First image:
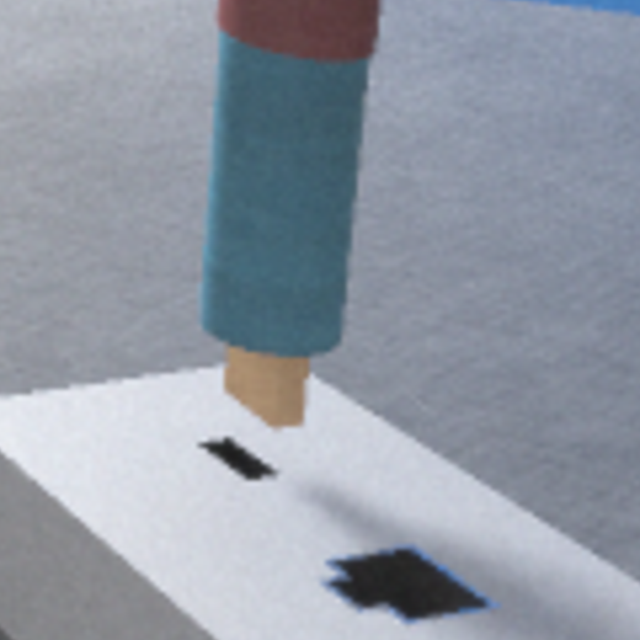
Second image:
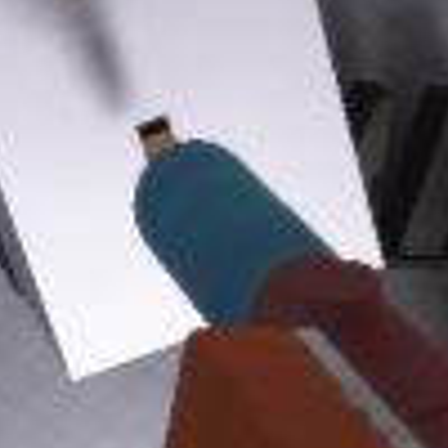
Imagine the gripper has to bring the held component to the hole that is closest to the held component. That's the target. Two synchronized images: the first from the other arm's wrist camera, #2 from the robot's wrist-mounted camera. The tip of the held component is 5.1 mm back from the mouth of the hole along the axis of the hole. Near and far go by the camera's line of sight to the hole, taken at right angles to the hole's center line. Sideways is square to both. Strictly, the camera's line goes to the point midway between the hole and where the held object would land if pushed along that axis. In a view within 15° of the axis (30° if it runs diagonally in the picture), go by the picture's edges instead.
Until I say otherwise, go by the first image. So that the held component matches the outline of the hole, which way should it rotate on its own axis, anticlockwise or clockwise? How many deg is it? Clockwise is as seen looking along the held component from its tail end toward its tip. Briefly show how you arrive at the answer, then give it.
Across its tip, its midline runs from (248, 410) to (277, 406)
Matched to the hole, that would run from (248, 410) to (277, 406)
So it's rolled about 0°
Answer: 0°

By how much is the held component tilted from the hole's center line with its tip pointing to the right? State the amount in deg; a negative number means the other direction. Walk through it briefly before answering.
Tip at (262, 408)
30 mm back along its center line: (292, 68)
If it were straight, that would be at (276, 65)
The difference has a component of 16.0 px to the right
At about 12.23 px/mm, that's 16.0 / 12.23 = 1.3 mm
Its tail end leans asin(1.3 / 30) = 2° that way, so its tip points to the left
Answer: -2

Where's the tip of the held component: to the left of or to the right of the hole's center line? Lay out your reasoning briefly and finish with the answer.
Tip at (262, 408), hole at (238, 458)
Gap along the axis ≈ 5.1 mm
Pushed straight in, it lands at (260, 462)
Its miss has a component of 22.6 px to the right
Scale that way ≈ 11.37 px/mm
Offset = 22.6 / 11.37 = 2.0 mm
Answer: Right

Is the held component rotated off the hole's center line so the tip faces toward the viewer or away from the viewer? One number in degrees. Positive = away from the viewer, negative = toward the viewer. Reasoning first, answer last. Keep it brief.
If it were straight, the held component would be seen about 70° from end-on
It's seen about 69° from end-on
Its tail end leans 70 - 69 = 1° toward the viewer, so its tip points away from the viewer
Answer: 1

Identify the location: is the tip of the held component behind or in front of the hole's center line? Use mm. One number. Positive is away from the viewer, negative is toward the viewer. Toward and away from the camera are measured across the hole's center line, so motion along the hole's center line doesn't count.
-0.8

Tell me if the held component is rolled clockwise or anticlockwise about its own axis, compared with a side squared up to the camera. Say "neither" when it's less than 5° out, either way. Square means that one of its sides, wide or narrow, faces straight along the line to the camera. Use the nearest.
Anticlockwise

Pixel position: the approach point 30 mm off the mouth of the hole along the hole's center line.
(250, 123)

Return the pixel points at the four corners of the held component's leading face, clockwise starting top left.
(225, 392), (253, 388), (301, 425), (272, 429)

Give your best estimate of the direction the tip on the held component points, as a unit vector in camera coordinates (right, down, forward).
[-0.03, 0.89, 0.45]

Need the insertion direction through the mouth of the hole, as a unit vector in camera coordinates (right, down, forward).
[0.01, 0.91, 0.42]

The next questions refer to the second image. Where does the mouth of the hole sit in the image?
(163, 158)

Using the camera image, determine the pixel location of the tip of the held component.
(166, 173)

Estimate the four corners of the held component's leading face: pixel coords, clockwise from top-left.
(140, 141), (167, 130), (191, 205), (165, 214)

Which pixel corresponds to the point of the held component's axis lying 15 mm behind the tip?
(227, 242)

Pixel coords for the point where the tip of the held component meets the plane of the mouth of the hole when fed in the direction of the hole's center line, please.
(146, 151)

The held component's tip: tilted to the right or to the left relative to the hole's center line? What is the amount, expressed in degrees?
Right, 1°
